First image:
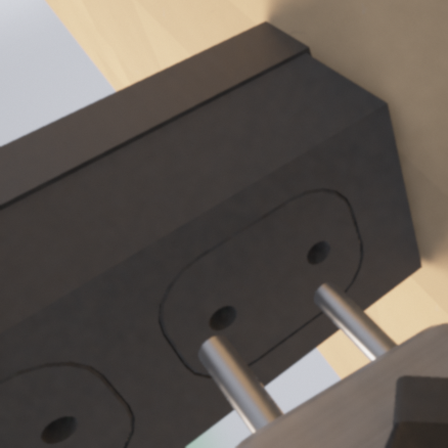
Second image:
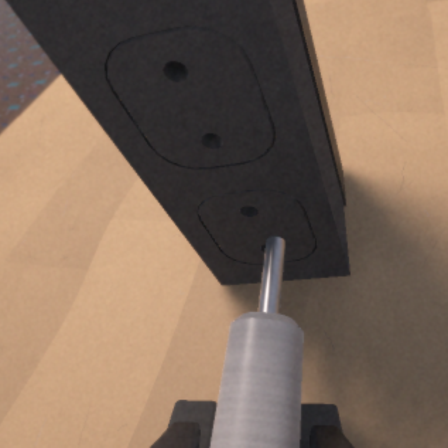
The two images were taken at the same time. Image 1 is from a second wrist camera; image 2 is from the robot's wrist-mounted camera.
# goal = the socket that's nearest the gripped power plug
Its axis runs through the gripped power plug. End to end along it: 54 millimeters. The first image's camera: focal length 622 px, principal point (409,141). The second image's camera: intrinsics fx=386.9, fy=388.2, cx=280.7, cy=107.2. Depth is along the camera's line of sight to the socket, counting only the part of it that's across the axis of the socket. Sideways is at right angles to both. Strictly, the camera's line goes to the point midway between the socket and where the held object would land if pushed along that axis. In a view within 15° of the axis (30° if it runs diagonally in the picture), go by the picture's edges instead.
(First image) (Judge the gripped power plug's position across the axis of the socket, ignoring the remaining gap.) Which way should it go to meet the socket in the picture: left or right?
Right

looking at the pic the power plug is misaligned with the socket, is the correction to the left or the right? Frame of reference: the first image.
to the right

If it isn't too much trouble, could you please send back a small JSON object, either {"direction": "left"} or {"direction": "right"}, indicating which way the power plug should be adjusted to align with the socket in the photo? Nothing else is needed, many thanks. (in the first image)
{"direction": "right"}

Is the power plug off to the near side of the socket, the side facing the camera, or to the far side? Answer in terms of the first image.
near

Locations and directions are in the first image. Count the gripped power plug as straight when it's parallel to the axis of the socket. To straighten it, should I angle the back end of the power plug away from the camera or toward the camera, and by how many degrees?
Toward the camera, 3 degrees

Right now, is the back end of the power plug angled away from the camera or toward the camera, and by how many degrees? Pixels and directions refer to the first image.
Away from the camera, 3 degrees

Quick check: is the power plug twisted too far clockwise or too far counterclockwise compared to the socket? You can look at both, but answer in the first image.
clockwise

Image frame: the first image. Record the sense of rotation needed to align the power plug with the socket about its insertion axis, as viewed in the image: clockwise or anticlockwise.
anticlockwise

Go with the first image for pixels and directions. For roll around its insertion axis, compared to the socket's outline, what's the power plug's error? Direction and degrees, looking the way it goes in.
Clockwise 17°
